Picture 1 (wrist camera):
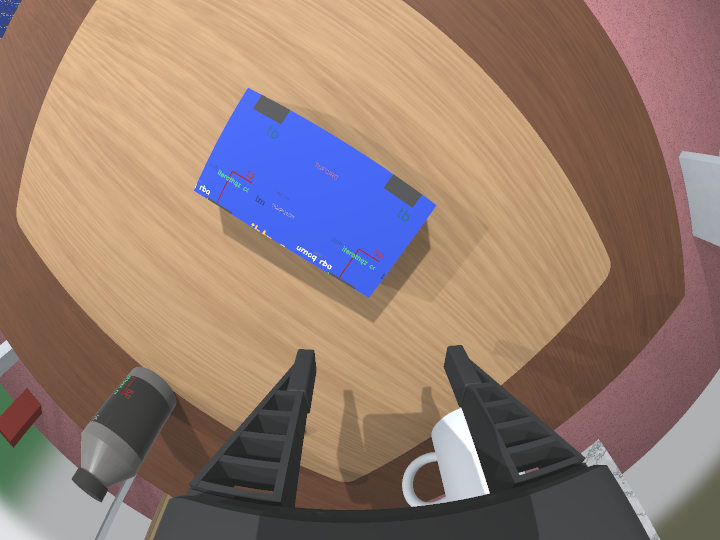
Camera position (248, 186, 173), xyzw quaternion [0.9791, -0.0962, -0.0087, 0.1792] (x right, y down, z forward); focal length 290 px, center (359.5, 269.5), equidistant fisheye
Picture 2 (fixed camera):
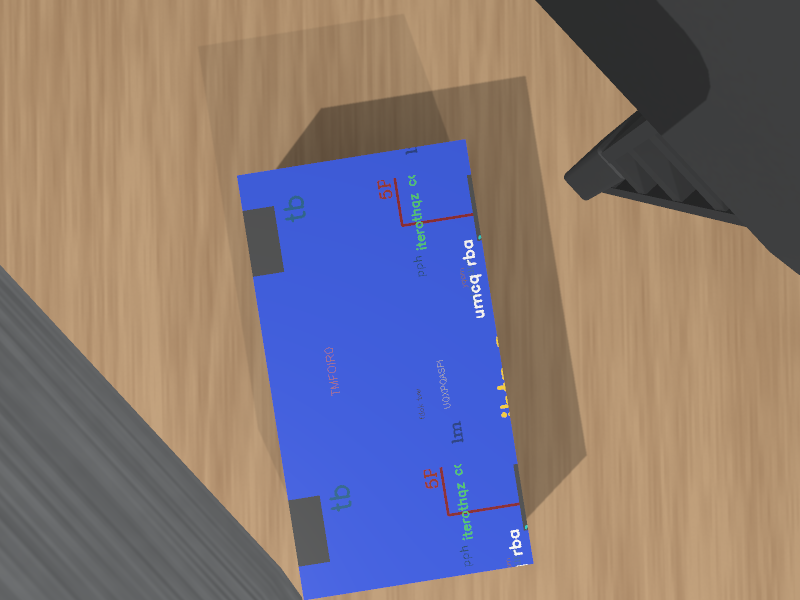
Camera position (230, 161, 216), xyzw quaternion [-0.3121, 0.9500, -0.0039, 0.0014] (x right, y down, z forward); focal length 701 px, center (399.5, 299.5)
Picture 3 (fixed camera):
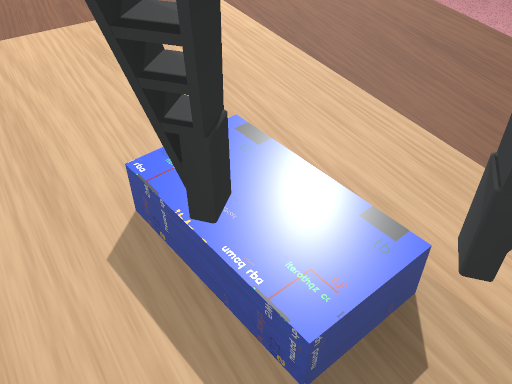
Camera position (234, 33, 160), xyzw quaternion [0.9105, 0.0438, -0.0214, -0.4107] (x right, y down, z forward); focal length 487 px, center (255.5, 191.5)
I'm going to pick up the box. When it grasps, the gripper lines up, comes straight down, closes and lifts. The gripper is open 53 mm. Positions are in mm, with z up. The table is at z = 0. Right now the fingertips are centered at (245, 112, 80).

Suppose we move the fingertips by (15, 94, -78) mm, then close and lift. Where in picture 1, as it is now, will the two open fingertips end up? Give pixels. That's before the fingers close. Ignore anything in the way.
(320, 129) and (412, 130)

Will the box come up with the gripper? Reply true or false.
false
